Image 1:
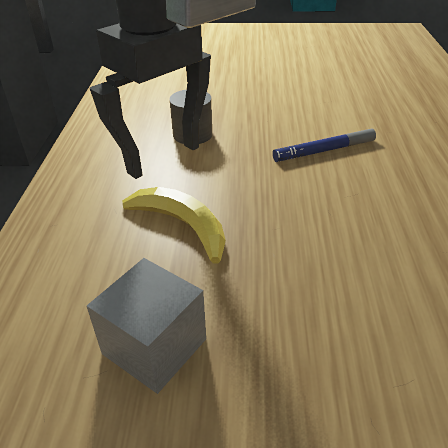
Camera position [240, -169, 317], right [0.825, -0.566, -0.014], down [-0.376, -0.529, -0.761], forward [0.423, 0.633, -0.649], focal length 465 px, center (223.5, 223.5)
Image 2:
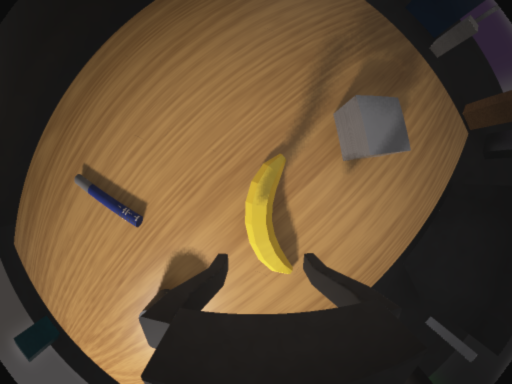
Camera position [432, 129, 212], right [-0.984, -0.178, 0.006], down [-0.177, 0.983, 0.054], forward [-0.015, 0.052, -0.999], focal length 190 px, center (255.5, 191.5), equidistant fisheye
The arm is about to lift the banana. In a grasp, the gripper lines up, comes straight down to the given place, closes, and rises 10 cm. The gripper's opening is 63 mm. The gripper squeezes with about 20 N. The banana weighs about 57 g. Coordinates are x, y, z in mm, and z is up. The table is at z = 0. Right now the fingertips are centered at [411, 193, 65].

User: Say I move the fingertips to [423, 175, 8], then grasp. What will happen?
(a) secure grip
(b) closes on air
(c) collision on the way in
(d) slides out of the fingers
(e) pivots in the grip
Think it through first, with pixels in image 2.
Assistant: Open fingertips: [226, 223] and [284, 224]
Their height above the table: 8 mm
Way in: clear.
The fingers overlap it by 17 mm from their tips.
Width at the pads: 30 mm
Once gripped, the pads press on it about 5° from head-on.
Weight: about 57 g
Center of mass: [265, 220], 8 mm horizontally from the middle of where it's gripped
The pads can hold that.
Answer: a

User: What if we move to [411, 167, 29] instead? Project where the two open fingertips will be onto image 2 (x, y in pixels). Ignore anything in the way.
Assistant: [237, 223] and [300, 223]

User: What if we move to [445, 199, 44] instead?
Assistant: [196, 251] and [262, 253]
